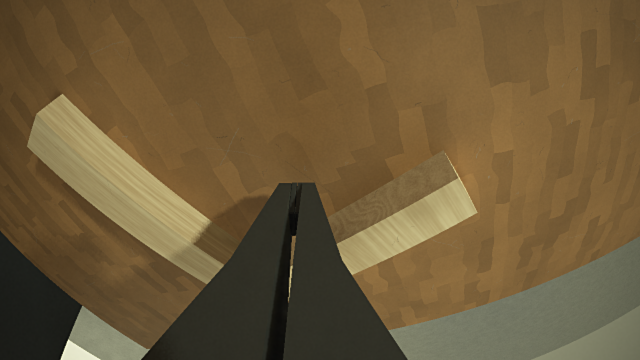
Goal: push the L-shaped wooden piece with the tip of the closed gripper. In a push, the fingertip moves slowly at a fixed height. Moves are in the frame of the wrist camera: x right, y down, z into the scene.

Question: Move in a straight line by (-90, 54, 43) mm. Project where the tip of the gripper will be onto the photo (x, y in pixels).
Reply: (157, 277)

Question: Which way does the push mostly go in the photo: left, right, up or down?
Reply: left

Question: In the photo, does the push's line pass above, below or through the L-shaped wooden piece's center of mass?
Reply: Through it

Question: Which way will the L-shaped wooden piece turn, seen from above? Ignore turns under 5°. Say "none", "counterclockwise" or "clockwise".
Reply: none
